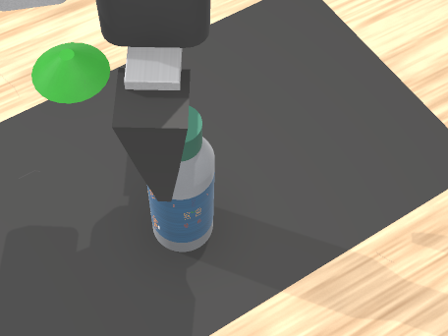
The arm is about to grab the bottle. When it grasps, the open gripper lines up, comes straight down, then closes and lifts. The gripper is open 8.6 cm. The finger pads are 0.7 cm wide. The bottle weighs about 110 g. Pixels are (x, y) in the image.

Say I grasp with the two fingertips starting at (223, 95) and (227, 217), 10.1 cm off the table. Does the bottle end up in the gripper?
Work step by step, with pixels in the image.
Way in: clear.
Between the pads: nothing. They close 0.8 cm to the side of it.
Answer: No.
